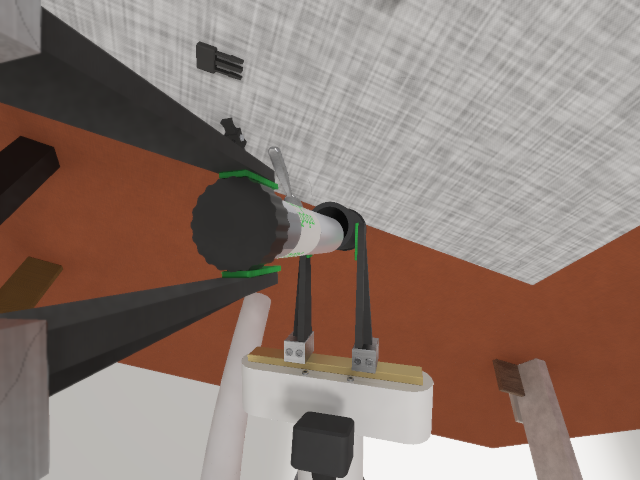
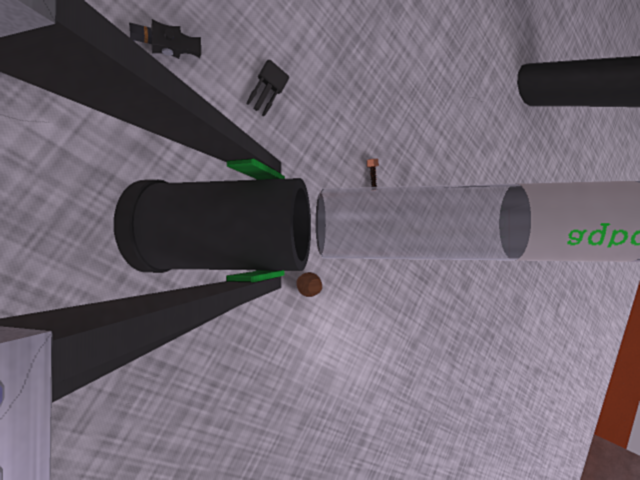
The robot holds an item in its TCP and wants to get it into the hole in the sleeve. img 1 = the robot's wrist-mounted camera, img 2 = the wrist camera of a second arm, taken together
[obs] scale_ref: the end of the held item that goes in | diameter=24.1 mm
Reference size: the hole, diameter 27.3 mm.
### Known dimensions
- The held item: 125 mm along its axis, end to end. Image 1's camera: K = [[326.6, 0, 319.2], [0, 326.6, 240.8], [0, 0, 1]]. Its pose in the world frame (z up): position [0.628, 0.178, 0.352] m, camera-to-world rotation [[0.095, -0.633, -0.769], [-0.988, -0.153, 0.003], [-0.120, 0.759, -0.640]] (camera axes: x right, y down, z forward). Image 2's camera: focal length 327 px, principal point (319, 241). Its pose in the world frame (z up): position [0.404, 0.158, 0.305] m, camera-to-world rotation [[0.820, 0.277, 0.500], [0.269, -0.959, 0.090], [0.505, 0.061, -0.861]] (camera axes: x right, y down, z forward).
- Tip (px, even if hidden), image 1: (326, 234)
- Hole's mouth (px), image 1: (329, 226)
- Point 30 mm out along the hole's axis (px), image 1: (318, 223)
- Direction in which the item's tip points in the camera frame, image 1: [0.25, 0.01, 0.97]
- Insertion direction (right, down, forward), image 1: [0.26, 0.01, 0.97]
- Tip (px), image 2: (321, 223)
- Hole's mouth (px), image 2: (302, 224)
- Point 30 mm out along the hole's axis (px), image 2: (384, 223)
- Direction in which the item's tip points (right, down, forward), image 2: [-0.99, 0.00, 0.17]
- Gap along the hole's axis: 8 mm
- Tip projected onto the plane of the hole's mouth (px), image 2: (298, 223)
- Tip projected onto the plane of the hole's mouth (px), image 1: (329, 235)
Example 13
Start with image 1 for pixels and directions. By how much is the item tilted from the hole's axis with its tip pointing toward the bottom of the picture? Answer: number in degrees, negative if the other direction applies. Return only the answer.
0
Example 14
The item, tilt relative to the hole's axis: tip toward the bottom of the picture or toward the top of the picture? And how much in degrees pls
0°
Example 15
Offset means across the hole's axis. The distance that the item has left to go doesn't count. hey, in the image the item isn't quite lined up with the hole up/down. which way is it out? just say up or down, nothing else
down
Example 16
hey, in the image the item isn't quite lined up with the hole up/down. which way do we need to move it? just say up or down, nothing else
up
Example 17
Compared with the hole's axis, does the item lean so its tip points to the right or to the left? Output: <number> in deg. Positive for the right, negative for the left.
0
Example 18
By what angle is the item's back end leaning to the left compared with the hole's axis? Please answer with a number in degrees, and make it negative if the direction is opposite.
0
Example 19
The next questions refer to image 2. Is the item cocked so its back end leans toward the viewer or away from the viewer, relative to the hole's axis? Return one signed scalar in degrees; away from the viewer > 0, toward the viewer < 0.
0
